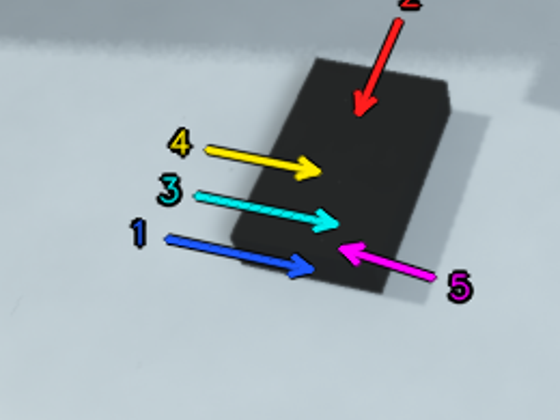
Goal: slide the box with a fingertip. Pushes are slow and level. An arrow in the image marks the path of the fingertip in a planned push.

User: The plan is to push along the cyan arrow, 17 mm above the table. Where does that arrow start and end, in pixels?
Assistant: From (197, 195) to (334, 224)

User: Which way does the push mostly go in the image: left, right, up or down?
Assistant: right

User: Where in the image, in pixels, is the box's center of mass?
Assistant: (347, 170)

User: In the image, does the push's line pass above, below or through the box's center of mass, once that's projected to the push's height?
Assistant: Below it

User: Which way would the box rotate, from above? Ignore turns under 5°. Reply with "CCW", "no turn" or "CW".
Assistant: CCW
